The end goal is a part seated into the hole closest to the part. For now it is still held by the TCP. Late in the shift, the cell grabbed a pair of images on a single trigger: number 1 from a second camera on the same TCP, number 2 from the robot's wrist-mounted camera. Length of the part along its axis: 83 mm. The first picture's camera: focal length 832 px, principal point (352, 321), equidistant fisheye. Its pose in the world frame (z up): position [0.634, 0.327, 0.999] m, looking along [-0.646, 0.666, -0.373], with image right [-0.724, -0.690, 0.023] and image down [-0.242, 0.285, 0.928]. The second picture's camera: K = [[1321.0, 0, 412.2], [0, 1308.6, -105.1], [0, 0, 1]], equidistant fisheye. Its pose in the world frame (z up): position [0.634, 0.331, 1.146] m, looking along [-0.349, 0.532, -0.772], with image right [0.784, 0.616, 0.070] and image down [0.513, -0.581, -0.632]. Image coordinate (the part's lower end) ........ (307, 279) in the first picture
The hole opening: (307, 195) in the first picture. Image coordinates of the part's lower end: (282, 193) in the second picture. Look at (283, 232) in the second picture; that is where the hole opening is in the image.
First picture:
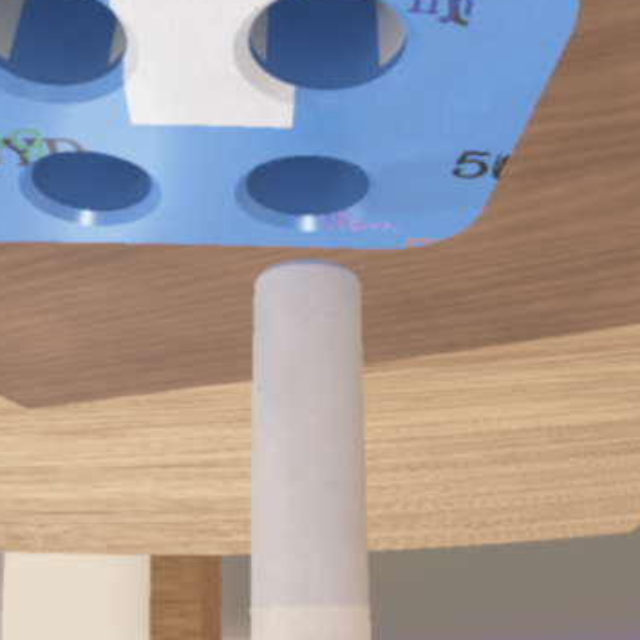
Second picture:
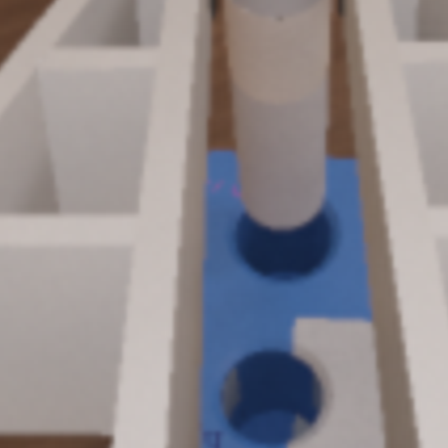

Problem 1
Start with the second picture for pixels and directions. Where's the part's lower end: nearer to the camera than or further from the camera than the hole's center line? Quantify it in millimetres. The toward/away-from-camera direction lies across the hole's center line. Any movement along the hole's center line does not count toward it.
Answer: Further, 1.7 mm
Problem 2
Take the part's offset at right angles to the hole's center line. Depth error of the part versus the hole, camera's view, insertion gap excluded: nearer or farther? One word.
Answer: farther
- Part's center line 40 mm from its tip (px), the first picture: (310, 601)
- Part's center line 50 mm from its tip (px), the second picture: (277, 23)
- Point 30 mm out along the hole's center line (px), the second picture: (280, 149)
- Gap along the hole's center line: 11.4 mm
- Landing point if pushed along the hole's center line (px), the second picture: (283, 223)
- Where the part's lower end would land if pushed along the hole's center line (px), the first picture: (307, 202)
